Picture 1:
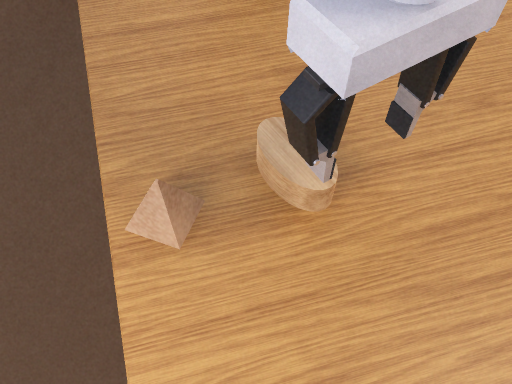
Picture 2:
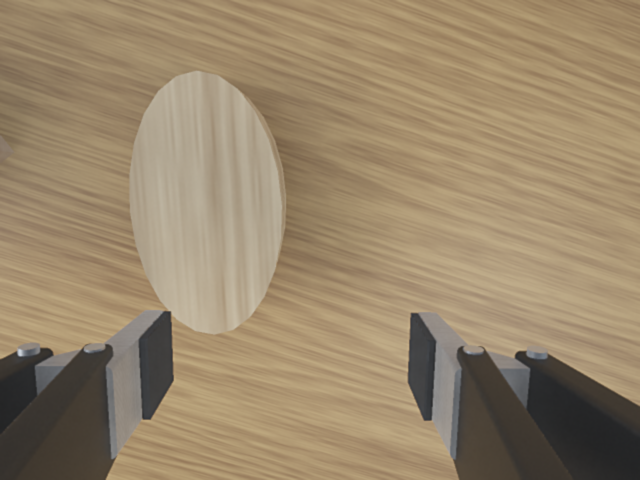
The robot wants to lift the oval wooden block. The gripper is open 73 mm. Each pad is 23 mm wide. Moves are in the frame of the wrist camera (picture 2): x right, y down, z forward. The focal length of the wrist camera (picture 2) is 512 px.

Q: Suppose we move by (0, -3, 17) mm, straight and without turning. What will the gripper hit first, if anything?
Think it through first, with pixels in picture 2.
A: Path of the gripper's tip: (291, 346) to (293, 327)
Height above the table: 57 mm to 40 mm
Nothing is in the way.
Answer: Nothing
